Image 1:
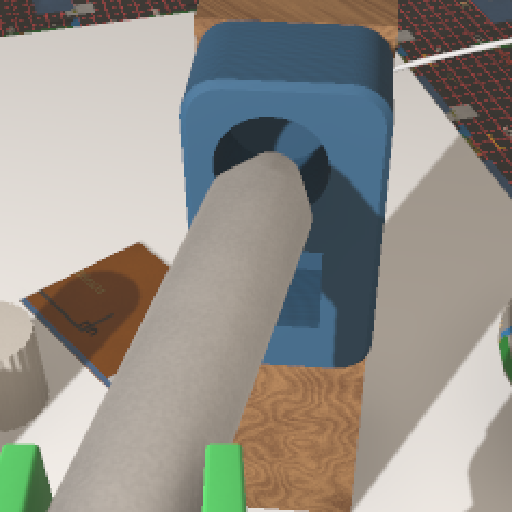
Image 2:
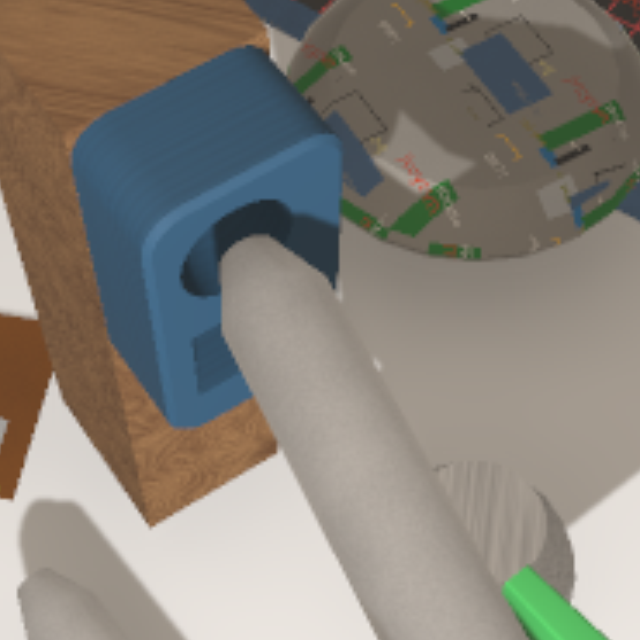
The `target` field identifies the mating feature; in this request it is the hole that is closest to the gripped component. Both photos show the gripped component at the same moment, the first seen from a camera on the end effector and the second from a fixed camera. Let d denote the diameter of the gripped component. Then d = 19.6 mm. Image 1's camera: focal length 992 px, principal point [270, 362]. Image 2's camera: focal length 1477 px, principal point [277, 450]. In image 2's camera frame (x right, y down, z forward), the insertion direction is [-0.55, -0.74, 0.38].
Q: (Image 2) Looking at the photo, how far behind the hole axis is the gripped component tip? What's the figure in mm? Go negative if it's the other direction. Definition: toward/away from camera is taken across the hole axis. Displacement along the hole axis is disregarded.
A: 0.4

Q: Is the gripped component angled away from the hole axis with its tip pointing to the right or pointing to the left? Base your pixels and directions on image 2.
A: right

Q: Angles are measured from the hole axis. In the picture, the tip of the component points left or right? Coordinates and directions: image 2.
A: right

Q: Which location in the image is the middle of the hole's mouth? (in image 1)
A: [271, 168]

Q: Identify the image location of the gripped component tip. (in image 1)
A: [274, 175]

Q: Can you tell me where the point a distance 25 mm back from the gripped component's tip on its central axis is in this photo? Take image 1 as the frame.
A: [239, 257]

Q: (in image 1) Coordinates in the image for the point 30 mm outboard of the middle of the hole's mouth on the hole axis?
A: [255, 270]

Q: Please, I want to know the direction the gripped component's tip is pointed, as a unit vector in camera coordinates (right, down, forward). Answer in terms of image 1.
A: [0.25, -0.69, 0.68]

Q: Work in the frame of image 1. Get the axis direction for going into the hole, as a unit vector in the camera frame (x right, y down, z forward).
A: [0.09, -0.71, 0.70]

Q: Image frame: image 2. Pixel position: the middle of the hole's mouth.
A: [237, 249]

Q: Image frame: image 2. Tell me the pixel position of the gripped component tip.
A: [247, 255]

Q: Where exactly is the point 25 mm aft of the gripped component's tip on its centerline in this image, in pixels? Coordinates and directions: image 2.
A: [310, 372]

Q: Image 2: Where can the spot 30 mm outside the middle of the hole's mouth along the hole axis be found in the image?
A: [338, 377]

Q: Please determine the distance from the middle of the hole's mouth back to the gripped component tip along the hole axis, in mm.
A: 1.9 mm

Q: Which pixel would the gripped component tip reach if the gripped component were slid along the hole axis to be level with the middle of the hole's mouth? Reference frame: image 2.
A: [241, 247]

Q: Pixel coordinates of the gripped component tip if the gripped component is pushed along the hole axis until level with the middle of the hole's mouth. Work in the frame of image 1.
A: [275, 169]
